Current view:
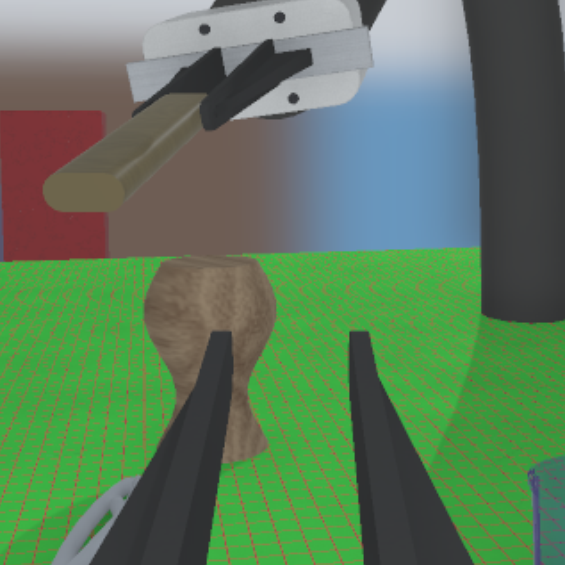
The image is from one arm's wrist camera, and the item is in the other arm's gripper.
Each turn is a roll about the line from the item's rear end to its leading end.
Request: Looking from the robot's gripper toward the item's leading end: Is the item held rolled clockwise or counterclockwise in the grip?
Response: counterclockwise
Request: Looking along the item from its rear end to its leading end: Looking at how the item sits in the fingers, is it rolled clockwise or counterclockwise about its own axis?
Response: counterclockwise
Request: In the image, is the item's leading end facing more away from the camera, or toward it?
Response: toward
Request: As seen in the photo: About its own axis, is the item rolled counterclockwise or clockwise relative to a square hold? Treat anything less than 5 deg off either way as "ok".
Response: clockwise
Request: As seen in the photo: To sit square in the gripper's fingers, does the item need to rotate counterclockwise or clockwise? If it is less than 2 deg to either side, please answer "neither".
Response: counterclockwise
